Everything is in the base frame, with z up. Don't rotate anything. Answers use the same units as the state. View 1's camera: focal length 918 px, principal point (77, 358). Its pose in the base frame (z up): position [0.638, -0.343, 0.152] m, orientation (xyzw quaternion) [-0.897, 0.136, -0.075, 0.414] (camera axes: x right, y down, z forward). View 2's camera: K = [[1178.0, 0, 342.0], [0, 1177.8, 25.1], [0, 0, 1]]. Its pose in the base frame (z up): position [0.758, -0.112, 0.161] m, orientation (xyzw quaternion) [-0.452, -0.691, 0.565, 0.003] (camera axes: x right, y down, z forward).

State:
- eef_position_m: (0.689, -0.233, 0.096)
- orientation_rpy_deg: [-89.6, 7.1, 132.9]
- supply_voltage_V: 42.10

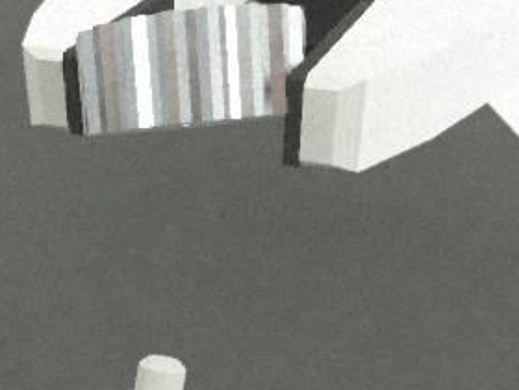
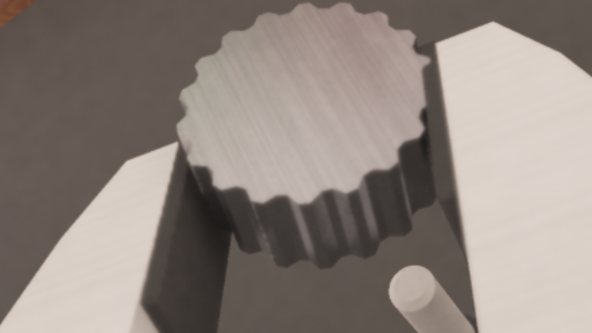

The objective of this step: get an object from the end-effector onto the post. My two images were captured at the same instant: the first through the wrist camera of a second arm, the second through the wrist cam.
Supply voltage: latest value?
42.10 V
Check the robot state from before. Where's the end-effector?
(0.689, -0.233, 0.096)
